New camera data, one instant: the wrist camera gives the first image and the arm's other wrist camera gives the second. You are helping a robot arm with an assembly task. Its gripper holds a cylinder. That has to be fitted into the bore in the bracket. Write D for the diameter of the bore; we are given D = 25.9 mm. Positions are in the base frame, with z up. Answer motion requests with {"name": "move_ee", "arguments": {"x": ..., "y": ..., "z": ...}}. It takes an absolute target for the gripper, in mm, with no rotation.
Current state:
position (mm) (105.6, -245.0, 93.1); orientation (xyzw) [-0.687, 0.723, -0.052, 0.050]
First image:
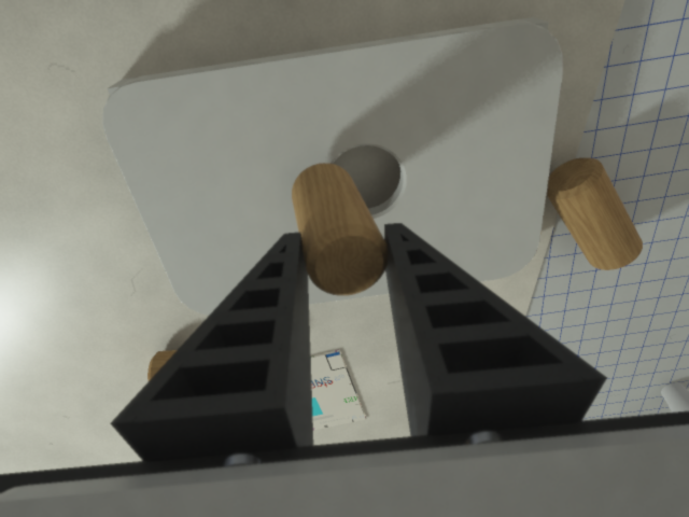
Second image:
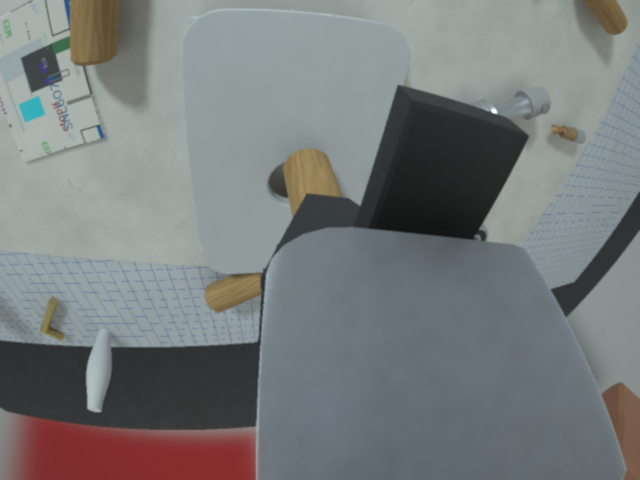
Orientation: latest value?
[-0.687, 0.723, -0.052, 0.050]

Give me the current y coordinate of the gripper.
-245.0 mm

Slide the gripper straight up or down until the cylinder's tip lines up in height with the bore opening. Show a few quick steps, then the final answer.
Now at (105.6, -245.0, 93.1)
Move by (0.0, 0.0, -5.9)
x: 105.6 + 0.0 = 105.6
y: -245.0 + 0.0 = -245.0
z: 93.1 - 5.9 = 87.2
Final answer: {"name": "move_ee", "arguments": {"x": 105.6, "y": -245.0, "z": 87.2}}
